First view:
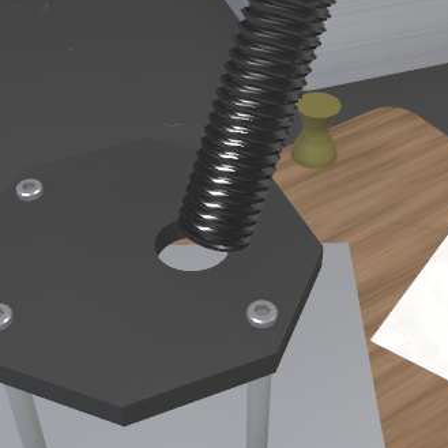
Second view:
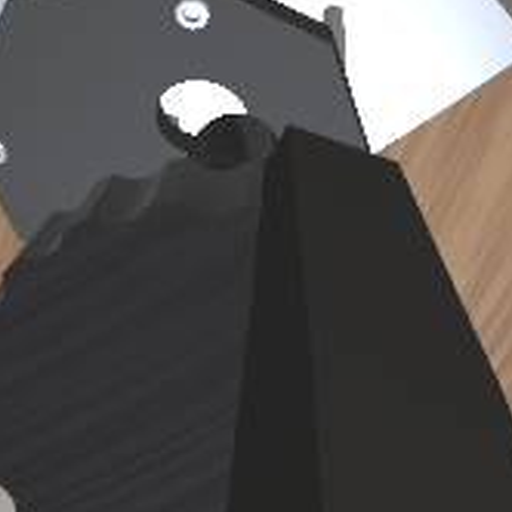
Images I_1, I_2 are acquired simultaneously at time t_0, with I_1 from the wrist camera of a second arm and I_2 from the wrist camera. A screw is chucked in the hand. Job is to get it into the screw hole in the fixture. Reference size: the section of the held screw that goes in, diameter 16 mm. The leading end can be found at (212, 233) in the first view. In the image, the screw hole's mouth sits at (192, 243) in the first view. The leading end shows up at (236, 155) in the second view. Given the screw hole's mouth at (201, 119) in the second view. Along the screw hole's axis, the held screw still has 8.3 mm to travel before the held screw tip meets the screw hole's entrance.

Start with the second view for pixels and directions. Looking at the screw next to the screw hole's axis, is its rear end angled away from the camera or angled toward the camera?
toward
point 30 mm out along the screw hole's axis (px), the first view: (187, 129)
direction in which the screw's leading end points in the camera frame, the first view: [-0.29, 0.86, 0.42]
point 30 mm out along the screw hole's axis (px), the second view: (178, 230)
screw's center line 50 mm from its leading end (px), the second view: (224, 254)
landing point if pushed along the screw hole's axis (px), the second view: (240, 128)
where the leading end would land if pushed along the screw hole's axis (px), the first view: (213, 261)
